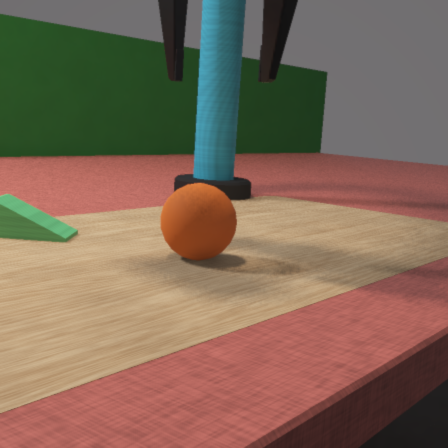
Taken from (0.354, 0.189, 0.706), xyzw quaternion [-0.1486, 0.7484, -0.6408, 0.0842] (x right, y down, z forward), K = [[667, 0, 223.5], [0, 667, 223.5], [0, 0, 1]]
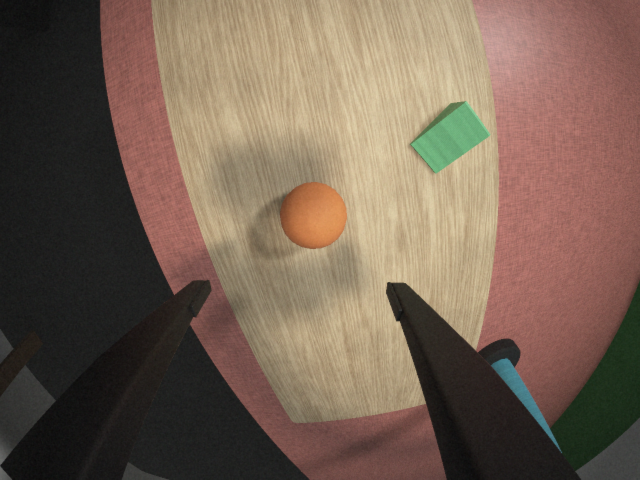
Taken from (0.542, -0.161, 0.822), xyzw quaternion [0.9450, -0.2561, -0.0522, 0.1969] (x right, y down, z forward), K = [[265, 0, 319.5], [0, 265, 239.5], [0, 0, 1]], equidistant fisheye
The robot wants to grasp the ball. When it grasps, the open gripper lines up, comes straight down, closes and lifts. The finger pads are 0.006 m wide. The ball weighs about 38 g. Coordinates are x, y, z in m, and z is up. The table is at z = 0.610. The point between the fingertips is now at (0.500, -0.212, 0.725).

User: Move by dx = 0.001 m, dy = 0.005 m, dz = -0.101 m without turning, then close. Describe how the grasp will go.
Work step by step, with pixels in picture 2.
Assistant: Open fingertips: (252, 210) and (355, 210)
Their height above the table: 0.014 m
Way in: clear.
The fingers overlap it by 0.036 m from their tips.
Width at the pads: 0.049 m
Once gripped, the pads press on it head-on.
Weight: about 38 g
Center of mass: (313, 215), 0.001 m horizontally from the middle of where it's gripped
The pads can hold that.
Answer: It's held firmly, and lifts cleanly.
